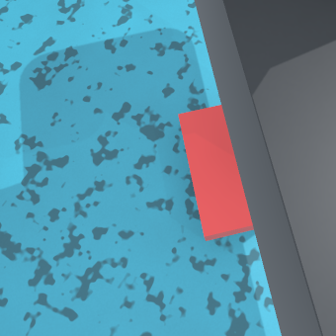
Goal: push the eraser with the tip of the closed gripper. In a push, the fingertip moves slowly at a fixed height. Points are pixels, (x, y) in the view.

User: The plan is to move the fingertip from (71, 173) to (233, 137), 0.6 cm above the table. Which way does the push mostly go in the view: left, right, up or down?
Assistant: right

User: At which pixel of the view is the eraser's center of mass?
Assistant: (216, 170)

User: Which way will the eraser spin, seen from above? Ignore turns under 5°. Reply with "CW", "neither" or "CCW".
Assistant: CW
